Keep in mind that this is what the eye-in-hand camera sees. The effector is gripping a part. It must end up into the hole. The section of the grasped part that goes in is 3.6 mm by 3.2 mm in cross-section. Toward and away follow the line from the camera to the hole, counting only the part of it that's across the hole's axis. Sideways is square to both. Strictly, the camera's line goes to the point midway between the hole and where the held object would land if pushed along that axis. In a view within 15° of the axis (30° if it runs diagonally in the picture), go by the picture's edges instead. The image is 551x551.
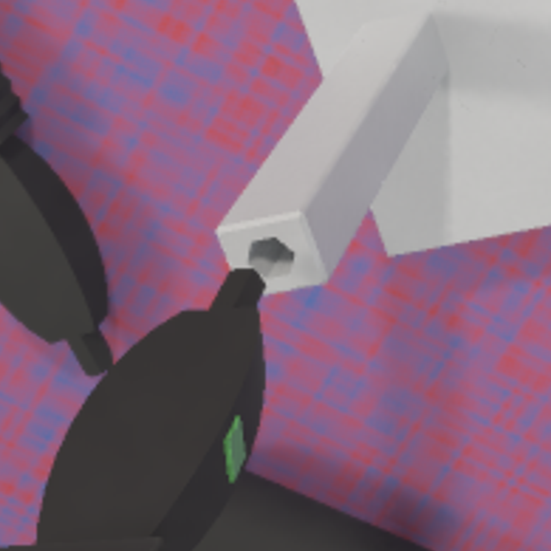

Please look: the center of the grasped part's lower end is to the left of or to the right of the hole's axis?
left
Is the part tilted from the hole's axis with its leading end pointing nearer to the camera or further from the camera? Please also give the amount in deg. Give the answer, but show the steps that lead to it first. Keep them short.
Leading end at x=246, y=281
20 mm back along its center line: x=154, y=455
If it were straight, that would be at x=129, y=461
The difference has a component of 14.9 px nearer to the camera
At about 11.89 px/mm, that's 14.9 / 11.89 = 1.3 mm
Its back end leans asin(1.3 / 20) = 4° that way, so its leading end points further from the camera
Final answer: further, 4 degrees
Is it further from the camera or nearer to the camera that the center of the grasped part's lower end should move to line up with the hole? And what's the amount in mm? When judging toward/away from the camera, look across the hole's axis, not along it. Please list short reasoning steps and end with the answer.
Leading end at x=246, y=281, hole at x=270, y=258
Gap along the axis ≈ 2.8 mm
Pushed straight in, it lands at x=259, y=261
Its miss has a component of 8.0 px further from the camera
Scale that way ≈ 10.29 px/mm
Offset = 8.0 / 10.29 = 0.8 mm
Final answer: nearer, 0.8 mm
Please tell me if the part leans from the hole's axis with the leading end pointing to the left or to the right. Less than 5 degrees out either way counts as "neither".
neither
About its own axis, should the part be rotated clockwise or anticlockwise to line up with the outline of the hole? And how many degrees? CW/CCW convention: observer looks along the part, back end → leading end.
anticlockwise, 13 degrees
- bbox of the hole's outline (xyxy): [247, 237, 294, 278]
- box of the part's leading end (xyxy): [228, 268, 263, 295]
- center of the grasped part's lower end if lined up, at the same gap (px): x=257, y=278
